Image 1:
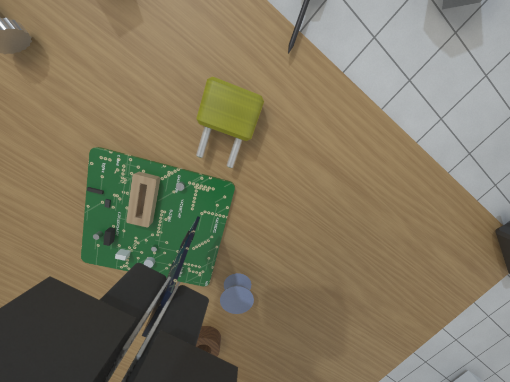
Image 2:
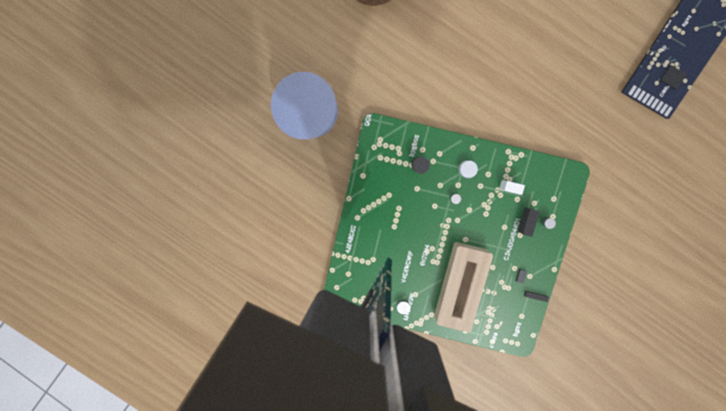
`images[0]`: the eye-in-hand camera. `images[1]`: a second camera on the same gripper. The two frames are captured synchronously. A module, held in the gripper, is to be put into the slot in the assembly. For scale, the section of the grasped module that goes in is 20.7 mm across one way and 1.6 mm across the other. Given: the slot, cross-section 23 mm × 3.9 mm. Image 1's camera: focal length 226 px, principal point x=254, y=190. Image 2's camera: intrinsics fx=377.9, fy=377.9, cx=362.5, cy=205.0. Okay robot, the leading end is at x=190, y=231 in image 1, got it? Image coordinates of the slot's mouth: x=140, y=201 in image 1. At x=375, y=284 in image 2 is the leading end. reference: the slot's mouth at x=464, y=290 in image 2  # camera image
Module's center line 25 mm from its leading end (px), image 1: x=179, y=257
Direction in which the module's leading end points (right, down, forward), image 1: [-0.08, -0.31, 0.95]
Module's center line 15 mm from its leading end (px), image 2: x=372, y=299
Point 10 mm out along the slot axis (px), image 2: x=470, y=299
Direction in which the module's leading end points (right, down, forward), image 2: [0.08, -0.11, 0.99]
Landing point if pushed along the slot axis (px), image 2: x=376, y=266
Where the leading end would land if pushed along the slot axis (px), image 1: x=197, y=216
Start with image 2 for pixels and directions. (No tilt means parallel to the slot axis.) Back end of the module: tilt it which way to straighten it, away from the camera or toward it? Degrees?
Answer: Away from the camera, 2°
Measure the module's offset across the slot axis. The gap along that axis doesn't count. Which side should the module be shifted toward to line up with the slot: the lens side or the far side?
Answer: the far side
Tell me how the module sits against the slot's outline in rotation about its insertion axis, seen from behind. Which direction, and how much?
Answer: Clockwise, 15 degrees
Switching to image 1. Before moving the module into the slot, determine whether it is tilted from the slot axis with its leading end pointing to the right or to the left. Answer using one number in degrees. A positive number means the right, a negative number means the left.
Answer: -2
